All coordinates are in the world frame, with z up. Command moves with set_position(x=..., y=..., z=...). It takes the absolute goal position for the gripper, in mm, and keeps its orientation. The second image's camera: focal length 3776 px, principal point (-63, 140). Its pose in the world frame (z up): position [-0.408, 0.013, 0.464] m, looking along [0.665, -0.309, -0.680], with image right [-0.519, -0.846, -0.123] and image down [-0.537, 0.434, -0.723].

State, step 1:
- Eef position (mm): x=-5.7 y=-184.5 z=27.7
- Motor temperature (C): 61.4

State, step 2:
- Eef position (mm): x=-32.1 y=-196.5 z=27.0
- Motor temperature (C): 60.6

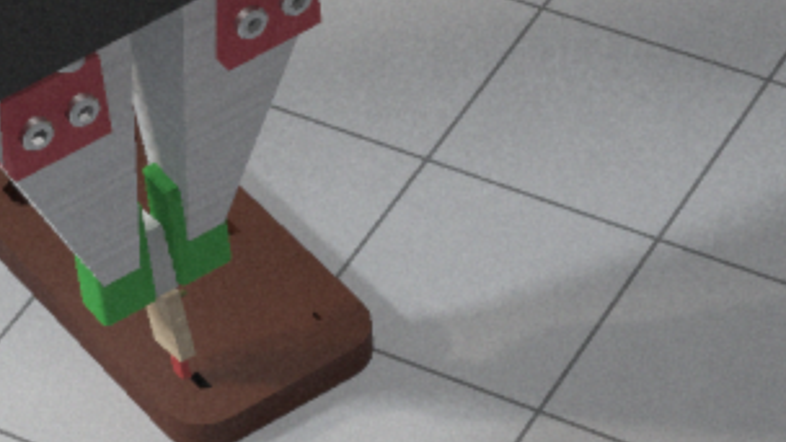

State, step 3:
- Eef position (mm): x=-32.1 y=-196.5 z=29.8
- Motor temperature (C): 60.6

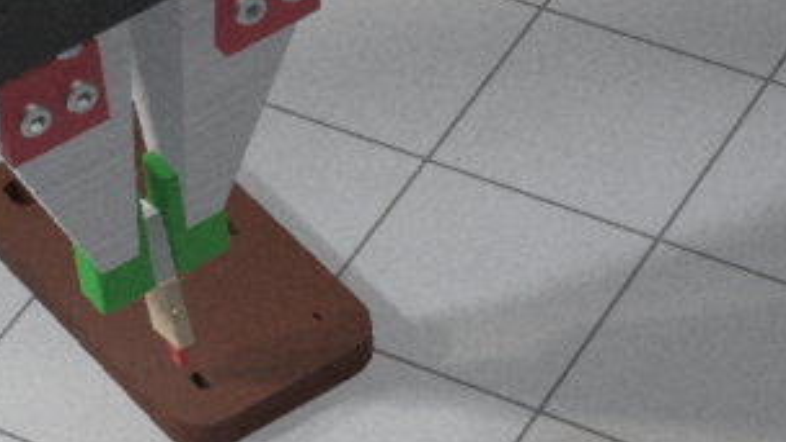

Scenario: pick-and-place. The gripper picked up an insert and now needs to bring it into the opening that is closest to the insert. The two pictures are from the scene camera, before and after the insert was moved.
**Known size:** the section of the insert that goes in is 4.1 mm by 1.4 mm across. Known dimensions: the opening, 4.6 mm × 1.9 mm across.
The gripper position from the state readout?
x=-32.1 y=-196.5 z=29.8
